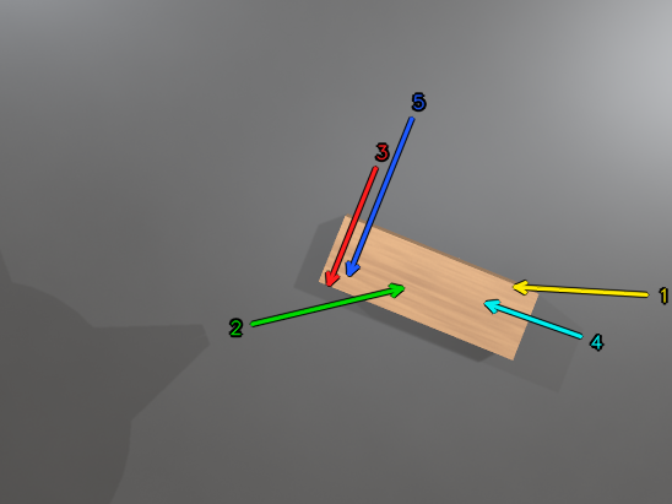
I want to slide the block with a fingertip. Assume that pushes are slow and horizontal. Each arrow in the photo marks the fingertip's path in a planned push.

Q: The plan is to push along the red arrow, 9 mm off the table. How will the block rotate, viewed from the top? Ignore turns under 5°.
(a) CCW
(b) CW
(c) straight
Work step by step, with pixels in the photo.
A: The push goes from [375, 168] to [329, 283].
In the photo, it goes mostly down.
The center of mass is at [427, 284].
The push's line passes left of the center of mass.
Pushing down, left of the center of mass, turns it counterclockwise.
Answer: a
